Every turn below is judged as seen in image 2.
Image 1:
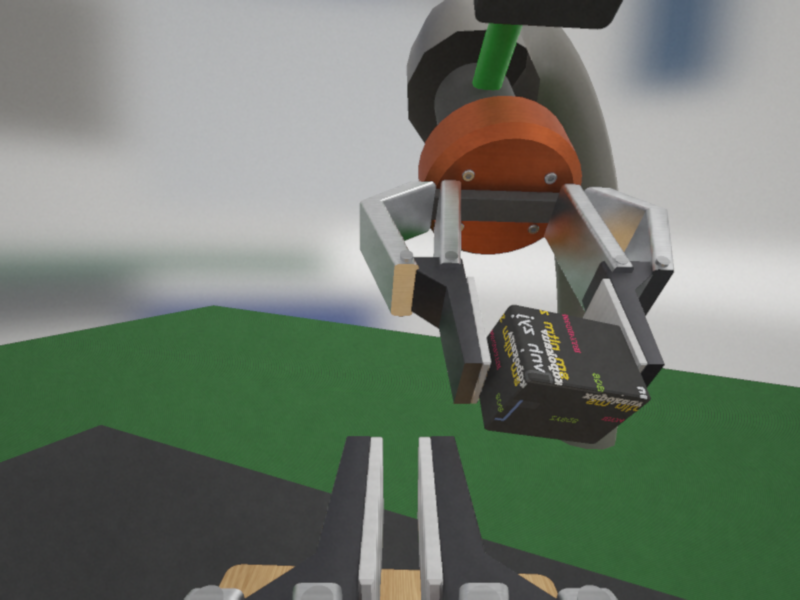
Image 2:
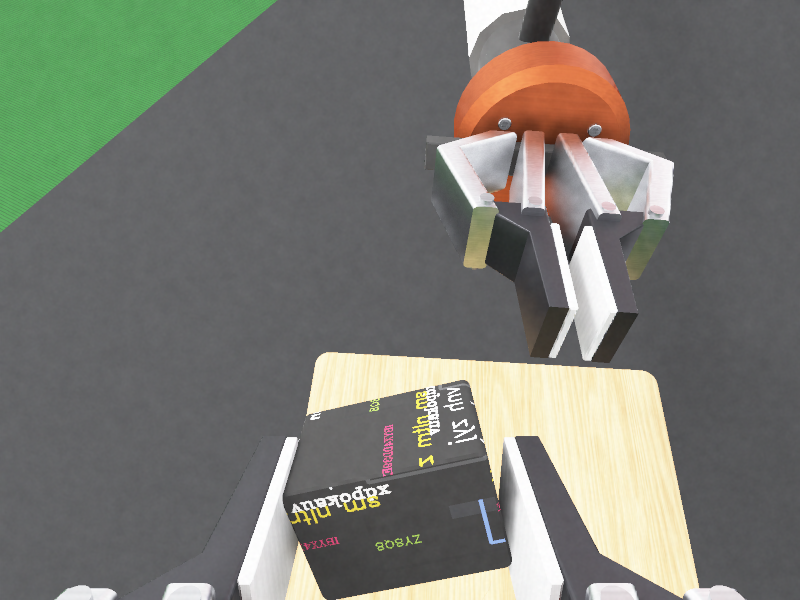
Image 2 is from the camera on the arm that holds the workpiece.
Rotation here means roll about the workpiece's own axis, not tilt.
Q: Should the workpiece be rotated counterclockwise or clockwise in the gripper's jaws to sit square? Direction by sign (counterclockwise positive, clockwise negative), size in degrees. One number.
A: -14
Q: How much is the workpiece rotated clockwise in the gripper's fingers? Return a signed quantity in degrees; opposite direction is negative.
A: -14
